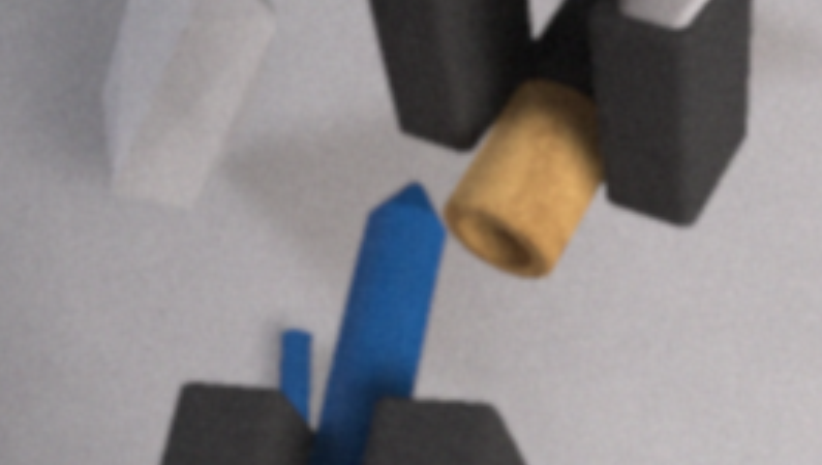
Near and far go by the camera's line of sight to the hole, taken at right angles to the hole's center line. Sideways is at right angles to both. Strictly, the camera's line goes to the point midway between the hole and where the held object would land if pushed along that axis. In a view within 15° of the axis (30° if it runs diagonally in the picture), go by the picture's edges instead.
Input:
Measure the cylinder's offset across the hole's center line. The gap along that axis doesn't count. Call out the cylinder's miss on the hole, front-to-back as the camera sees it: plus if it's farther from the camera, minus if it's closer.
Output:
-6.8 mm
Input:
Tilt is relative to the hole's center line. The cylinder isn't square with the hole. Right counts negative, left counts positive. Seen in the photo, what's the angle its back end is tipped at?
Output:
-16°
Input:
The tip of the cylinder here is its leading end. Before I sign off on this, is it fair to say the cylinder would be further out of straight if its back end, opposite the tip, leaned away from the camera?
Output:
No
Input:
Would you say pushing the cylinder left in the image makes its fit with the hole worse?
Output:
Yes
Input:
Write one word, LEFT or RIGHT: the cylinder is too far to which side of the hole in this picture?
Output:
LEFT
